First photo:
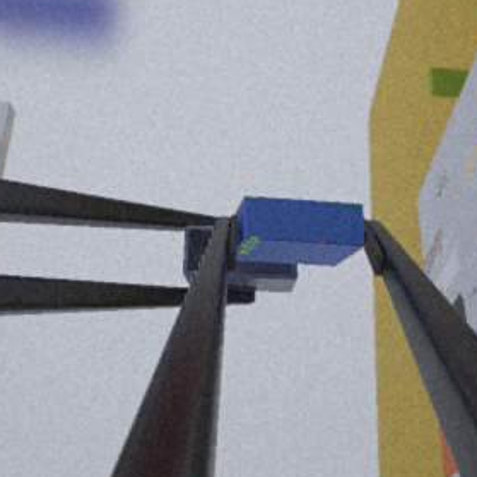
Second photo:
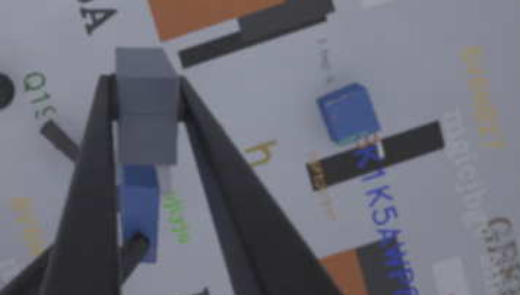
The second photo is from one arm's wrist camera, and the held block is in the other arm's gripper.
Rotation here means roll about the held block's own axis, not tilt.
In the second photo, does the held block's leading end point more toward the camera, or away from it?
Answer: toward

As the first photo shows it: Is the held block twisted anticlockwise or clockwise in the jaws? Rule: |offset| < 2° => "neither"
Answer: neither
